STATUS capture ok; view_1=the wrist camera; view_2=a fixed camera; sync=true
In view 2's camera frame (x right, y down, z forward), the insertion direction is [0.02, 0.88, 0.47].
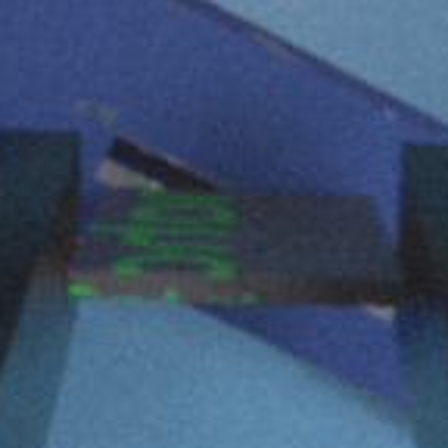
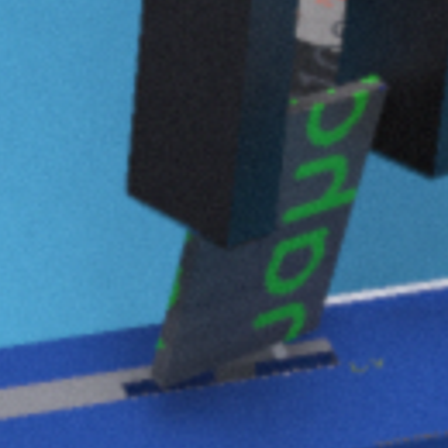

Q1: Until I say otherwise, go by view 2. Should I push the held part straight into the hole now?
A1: Not yet. Swing the held part's back end 10.7° left and 5.0° closer to the camera, pivoting on its leading end. Roll it 26.4° clockwise, as seen from its back end. Shift the held part 1.2 mm farther from the camera. Then guide it straight in.
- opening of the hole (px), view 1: [224, 202]
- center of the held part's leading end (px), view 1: [239, 201]
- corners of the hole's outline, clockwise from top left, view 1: [116, 133], [342, 245], [330, 269], [103, 157]
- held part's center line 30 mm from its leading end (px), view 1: [236, 281]
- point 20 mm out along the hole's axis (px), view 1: [268, 268]
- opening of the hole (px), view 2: [231, 373]
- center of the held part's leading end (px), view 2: [235, 353]
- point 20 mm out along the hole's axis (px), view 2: [237, 226]
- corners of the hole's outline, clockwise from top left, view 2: [120, 383], [333, 349], [340, 364], [126, 397]
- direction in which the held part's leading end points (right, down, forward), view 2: [-0.18, 0.90, 0.41]
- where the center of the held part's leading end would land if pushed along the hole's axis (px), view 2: [234, 381]
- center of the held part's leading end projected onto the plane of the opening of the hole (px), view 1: [231, 190]
